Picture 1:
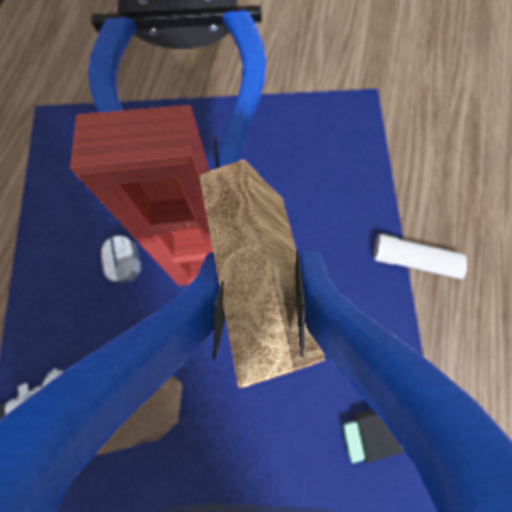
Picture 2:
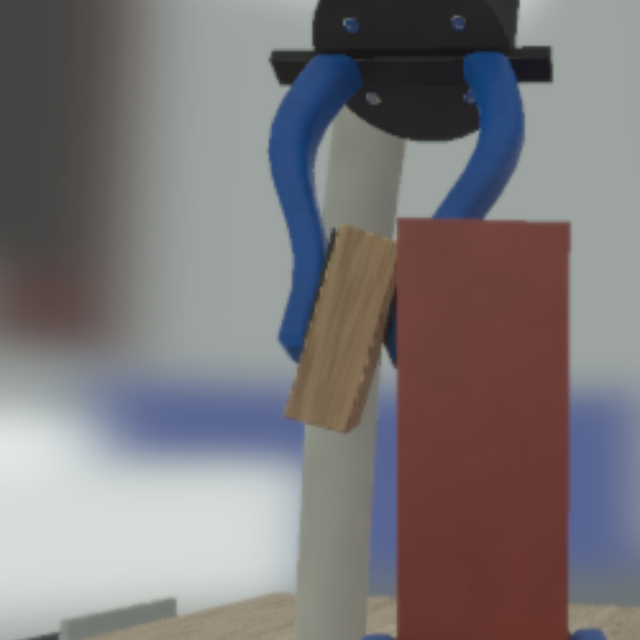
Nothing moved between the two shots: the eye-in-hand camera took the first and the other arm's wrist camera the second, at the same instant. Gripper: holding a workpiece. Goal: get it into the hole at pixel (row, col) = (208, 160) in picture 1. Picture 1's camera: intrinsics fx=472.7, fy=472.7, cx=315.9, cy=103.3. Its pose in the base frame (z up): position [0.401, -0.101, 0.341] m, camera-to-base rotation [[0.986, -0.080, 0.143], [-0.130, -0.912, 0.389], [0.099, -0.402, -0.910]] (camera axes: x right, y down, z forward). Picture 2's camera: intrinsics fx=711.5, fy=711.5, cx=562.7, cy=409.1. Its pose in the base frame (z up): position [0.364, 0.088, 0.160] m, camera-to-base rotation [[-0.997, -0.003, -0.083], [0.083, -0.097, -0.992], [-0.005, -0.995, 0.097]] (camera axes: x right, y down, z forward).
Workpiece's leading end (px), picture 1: (245, 187)
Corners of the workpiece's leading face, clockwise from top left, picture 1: (199, 174), (244, 158), (282, 198), (247, 210)
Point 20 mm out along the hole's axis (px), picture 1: (160, 269)
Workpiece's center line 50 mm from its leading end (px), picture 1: (285, 360)
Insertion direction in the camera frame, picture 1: [-0.15, -0.86, 0.49]
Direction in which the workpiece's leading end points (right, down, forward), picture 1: [-0.28, -0.84, 0.46]
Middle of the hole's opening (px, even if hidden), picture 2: (481, 409)
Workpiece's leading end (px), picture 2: (343, 328)
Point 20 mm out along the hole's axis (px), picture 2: (483, 407)
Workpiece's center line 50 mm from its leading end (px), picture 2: (356, 345)
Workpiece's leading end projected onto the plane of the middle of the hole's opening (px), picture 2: (340, 327)
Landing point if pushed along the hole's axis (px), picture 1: (245, 180)
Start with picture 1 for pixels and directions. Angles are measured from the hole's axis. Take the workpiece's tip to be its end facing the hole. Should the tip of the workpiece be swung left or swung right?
It should be swung right.
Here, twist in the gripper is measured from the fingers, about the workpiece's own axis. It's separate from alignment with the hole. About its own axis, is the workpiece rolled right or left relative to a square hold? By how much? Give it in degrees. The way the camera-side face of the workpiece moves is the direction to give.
Left, 16°
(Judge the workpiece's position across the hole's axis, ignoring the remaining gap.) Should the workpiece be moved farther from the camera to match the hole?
Yes
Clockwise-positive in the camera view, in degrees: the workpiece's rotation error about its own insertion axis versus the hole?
-16°
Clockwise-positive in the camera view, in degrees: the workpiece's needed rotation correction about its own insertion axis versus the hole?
16°
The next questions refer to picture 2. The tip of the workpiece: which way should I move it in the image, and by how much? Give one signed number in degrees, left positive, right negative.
8°
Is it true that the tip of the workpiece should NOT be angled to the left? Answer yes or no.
no
